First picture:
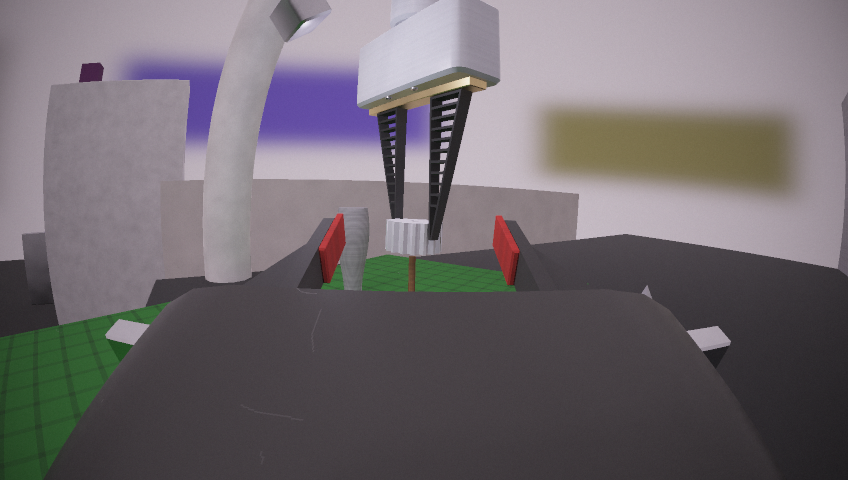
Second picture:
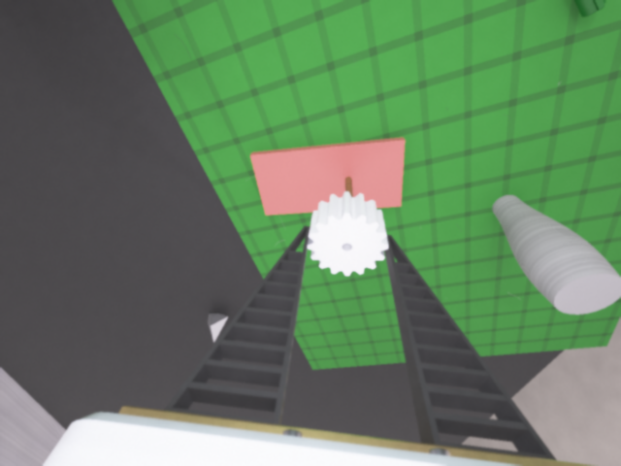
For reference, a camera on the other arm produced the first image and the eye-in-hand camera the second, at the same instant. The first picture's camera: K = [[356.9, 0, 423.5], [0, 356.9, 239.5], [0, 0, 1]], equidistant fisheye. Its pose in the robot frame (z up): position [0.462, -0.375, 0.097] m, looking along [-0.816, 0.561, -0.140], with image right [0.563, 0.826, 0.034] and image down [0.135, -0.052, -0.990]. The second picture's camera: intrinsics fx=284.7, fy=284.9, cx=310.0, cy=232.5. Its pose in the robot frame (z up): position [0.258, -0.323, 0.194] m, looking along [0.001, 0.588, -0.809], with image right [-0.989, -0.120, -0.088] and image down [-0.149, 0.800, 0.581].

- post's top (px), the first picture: (412, 256)
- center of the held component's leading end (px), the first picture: (413, 250)
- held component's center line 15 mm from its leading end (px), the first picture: (414, 230)
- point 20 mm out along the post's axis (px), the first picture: (413, 230)
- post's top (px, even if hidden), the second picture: (350, 220)
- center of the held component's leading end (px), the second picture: (346, 223)
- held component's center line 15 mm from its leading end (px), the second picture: (347, 238)
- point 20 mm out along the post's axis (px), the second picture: (351, 240)
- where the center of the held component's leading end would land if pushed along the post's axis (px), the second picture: (346, 218)
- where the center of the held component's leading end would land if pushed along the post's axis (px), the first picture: (413, 257)

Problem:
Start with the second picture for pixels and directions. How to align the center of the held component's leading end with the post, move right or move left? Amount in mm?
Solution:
right, 2 mm

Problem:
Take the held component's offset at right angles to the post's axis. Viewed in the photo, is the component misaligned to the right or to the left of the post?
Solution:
Left

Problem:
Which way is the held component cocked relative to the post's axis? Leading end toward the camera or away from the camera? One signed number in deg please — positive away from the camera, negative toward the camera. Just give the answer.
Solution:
-1

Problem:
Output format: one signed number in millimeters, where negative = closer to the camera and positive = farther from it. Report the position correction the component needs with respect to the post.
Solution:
1

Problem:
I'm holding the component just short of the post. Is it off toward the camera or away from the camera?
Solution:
It's off toward the camera.
